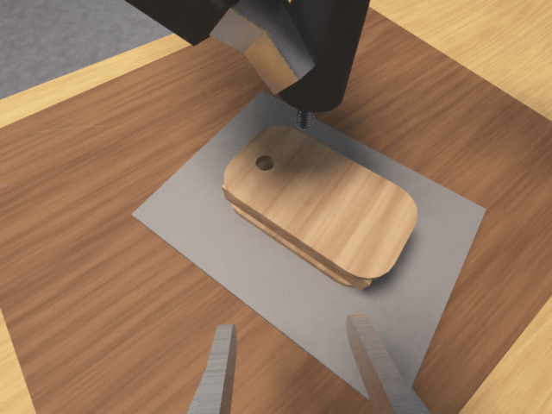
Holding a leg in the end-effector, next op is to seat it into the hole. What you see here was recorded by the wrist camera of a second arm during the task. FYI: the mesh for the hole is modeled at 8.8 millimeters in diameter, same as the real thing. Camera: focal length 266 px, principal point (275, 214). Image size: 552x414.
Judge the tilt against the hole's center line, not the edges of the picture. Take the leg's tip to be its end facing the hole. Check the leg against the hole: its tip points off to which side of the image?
Left

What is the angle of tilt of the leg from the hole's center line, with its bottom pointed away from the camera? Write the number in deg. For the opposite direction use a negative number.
-5

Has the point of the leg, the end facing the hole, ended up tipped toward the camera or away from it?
Toward the camera

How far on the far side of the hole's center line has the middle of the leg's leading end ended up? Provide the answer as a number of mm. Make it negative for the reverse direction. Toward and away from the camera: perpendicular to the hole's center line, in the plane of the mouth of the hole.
11.9

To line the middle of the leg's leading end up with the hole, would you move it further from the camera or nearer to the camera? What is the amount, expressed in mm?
nearer, 11.9 mm
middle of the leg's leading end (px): (303, 124)
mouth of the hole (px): (265, 162)
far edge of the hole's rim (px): (265, 155)
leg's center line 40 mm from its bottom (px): (325, 23)
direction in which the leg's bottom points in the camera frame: [-0.08, 0.50, 0.86]
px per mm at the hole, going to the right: 2.1
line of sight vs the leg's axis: 50°
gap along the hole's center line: 13.9 mm
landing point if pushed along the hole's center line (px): (300, 145)
